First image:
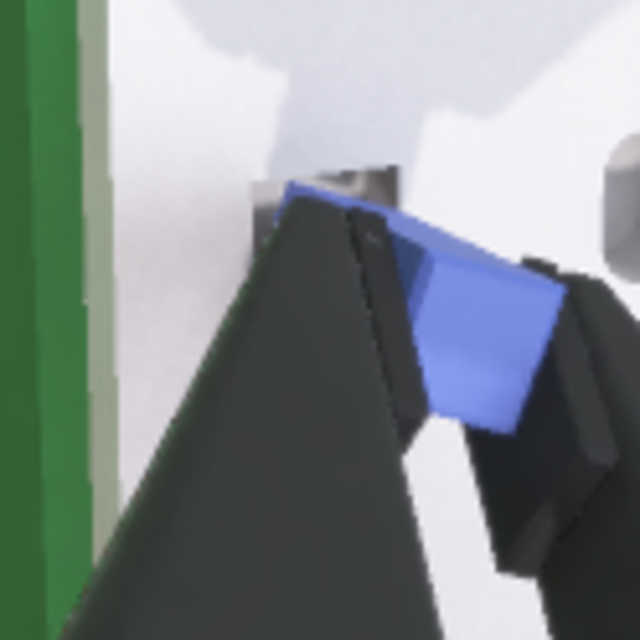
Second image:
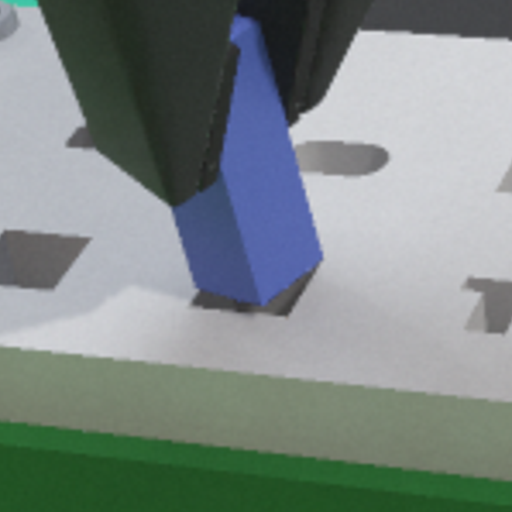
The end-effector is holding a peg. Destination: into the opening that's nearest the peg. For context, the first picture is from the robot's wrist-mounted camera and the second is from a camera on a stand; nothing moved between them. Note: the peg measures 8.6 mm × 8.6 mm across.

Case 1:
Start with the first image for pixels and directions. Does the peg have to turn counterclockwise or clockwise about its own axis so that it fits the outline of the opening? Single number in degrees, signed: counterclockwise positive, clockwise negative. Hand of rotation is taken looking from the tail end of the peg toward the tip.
21
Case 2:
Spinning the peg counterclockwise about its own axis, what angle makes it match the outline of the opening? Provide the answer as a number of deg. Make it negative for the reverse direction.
21
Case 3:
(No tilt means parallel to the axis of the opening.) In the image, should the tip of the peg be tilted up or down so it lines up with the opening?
up
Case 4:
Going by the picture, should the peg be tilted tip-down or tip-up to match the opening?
tip-up
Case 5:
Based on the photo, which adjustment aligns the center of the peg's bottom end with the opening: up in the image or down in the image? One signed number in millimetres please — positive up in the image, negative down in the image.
1
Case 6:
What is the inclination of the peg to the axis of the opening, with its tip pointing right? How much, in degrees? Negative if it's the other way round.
0
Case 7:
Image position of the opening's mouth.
[326, 246]
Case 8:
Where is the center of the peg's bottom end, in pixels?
[326, 260]
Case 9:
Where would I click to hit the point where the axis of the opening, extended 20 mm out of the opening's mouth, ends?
[438, 354]
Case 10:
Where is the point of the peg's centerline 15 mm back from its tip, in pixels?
[409, 307]
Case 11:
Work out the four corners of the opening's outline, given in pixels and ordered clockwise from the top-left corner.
[251, 181], [399, 165], [399, 309], [252, 327]
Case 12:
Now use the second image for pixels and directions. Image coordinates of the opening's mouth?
[256, 282]
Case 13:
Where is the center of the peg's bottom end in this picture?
[260, 277]
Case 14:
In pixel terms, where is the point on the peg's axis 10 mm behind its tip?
[233, 183]
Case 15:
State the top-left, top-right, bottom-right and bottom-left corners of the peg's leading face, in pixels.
[204, 291], [258, 249], [317, 264], [263, 306]
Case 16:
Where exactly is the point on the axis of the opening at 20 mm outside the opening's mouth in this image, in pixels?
[226, 92]
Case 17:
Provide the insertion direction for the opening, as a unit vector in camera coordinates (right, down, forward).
[0.09, 0.81, 0.58]
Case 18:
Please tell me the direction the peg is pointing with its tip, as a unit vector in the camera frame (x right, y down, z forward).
[0.21, 0.82, 0.53]
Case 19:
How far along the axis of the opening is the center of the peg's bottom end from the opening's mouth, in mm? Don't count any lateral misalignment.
1 mm
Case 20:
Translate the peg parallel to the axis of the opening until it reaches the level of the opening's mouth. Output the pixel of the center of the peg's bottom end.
[262, 284]
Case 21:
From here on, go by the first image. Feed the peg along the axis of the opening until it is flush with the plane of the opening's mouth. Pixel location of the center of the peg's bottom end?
[322, 256]
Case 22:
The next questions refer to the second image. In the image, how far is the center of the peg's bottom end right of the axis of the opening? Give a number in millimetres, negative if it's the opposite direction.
0
